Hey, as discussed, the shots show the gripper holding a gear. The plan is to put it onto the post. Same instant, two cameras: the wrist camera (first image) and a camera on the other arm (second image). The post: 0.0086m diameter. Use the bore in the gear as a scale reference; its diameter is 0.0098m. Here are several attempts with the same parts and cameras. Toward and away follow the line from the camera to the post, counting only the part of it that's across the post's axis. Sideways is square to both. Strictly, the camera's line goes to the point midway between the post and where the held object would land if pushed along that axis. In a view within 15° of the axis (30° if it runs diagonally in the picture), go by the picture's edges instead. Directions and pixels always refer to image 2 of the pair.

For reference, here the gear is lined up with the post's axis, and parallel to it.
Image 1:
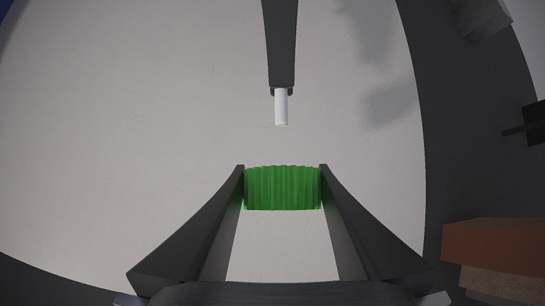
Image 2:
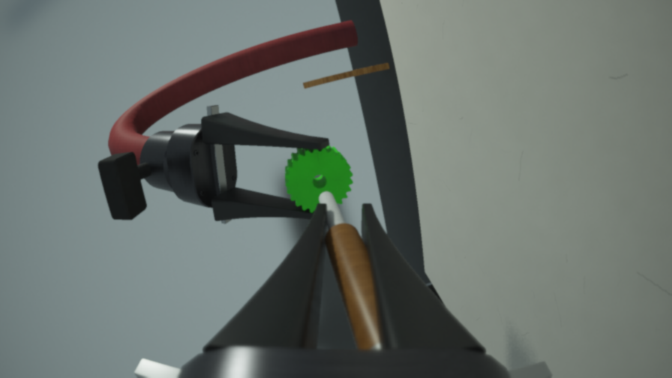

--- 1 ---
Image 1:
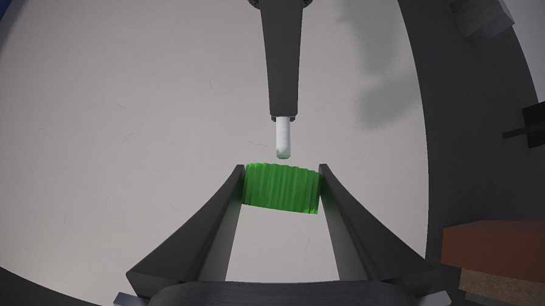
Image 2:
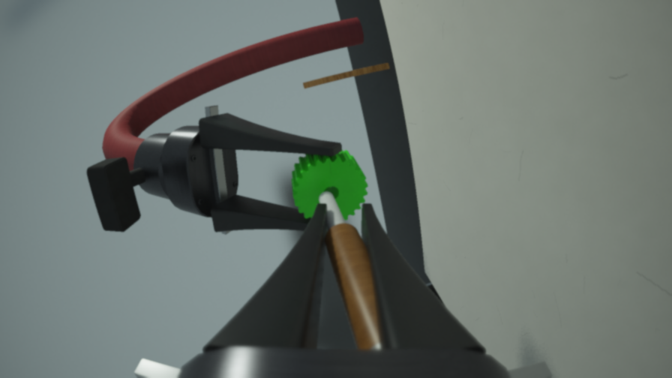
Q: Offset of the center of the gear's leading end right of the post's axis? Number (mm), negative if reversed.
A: +4.0
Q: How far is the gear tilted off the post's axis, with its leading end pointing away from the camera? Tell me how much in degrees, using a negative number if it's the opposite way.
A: +8
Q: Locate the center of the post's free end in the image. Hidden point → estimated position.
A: (325, 197)
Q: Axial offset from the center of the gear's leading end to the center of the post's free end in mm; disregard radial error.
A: 7.1 mm

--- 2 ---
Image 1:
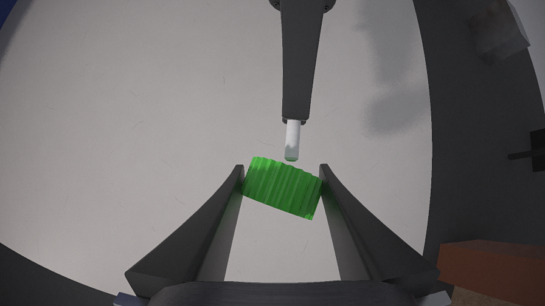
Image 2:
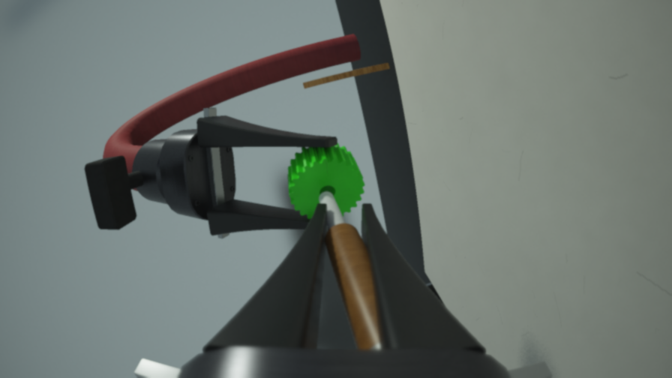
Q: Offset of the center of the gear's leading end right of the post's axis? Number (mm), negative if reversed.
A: +2.1
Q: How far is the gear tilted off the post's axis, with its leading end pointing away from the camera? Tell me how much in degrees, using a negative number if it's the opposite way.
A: +14
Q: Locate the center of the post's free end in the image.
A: (325, 197)
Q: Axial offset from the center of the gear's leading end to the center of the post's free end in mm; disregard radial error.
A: 6.3 mm

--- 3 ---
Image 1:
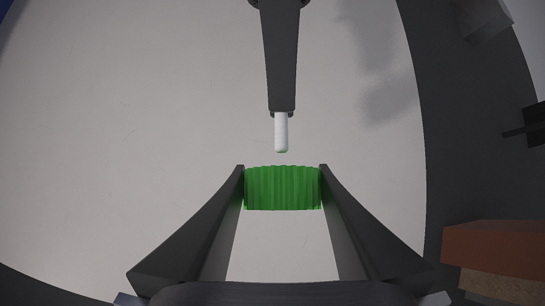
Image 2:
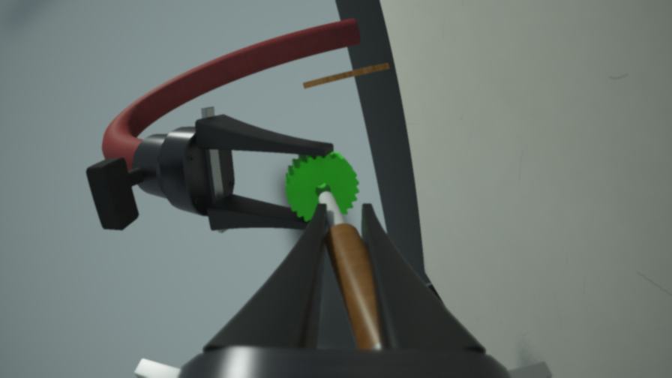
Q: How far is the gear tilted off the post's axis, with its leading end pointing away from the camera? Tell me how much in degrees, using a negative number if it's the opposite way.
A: 0
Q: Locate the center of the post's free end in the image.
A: (325, 197)
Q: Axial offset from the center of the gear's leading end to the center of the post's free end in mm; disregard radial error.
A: 11.9 mm

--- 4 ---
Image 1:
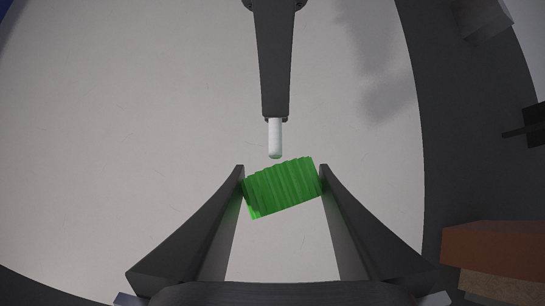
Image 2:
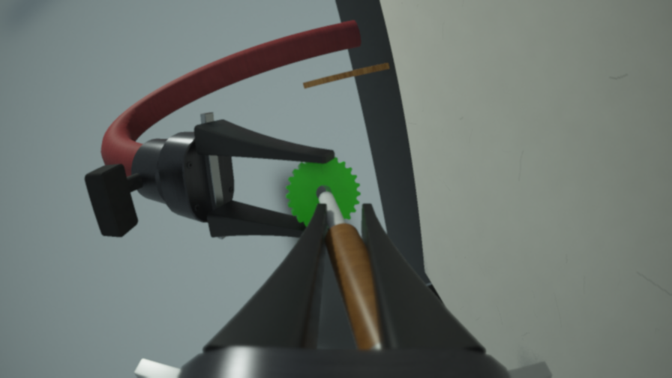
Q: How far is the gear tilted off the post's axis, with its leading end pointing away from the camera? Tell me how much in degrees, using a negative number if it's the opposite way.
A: -18
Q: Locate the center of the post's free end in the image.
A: (325, 197)
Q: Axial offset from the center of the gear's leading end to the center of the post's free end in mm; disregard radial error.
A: 8.2 mm

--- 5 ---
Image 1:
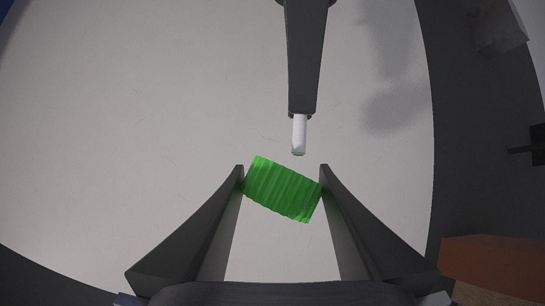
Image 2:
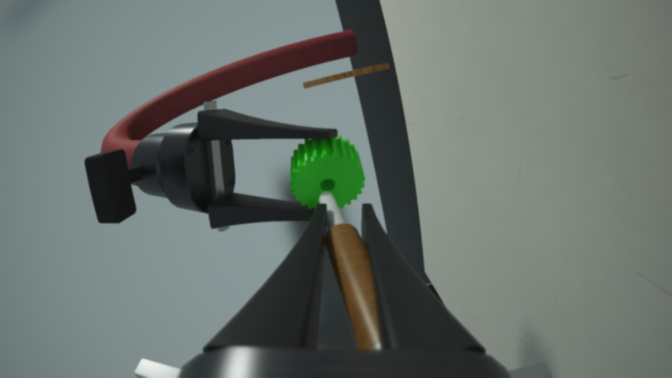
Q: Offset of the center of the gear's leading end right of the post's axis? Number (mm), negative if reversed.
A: +4.0
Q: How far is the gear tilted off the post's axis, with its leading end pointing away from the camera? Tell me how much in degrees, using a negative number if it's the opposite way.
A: +19
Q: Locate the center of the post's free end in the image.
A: (325, 197)
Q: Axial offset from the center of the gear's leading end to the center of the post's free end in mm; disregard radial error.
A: 10.2 mm
